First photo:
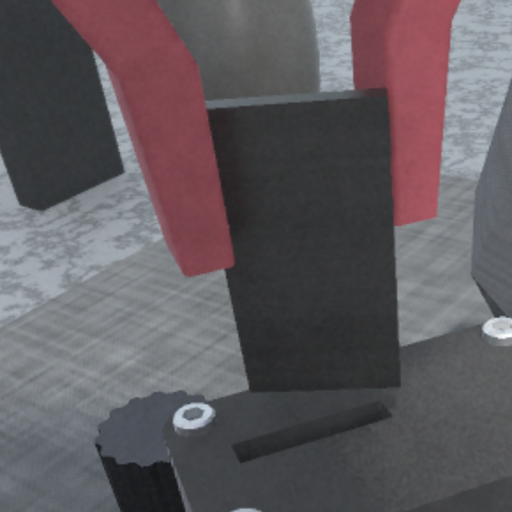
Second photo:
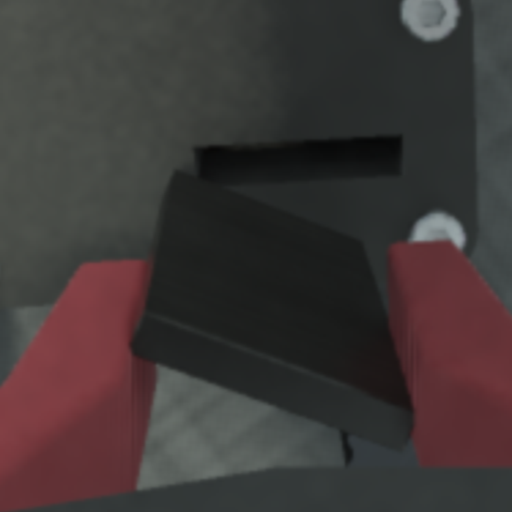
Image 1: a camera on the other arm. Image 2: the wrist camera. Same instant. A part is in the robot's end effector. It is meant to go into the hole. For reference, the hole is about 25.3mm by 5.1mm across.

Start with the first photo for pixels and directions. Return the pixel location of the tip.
[325, 384]
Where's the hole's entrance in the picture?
[312, 430]
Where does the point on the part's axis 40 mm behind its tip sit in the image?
[291, 111]
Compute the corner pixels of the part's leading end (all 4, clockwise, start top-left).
[253, 380], [400, 374], [400, 388], [250, 393]
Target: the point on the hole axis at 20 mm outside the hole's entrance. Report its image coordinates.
[297, 314]
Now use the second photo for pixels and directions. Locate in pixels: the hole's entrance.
[299, 161]
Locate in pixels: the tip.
[263, 218]
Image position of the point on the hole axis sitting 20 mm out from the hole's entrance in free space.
[308, 214]
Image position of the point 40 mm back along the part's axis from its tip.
[274, 375]
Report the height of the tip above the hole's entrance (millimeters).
3.8 mm
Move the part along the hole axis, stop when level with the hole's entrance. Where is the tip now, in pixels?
[262, 208]
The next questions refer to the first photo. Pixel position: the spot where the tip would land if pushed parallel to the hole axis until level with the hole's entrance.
[327, 404]
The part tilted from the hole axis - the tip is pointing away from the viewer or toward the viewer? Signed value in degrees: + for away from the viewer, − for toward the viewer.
0.8
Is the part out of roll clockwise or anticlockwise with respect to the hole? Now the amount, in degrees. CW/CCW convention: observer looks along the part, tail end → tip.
clockwise, 25.3°
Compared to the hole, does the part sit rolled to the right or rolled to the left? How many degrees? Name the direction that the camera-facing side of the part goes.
left, 25.3°
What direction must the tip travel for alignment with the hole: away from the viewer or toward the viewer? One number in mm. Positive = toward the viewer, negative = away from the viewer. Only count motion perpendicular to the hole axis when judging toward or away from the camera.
6.7
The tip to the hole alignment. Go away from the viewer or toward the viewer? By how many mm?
toward, 6.7 mm
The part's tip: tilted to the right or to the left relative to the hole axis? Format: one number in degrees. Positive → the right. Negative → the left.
0.6
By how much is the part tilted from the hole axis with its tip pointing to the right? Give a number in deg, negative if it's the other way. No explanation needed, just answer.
0.6
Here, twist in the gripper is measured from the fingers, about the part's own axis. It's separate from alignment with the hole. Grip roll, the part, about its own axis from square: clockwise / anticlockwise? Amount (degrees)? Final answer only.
clockwise, 25.3°
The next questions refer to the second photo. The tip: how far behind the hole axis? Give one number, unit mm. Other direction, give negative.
5.4
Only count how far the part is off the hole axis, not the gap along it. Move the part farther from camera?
No
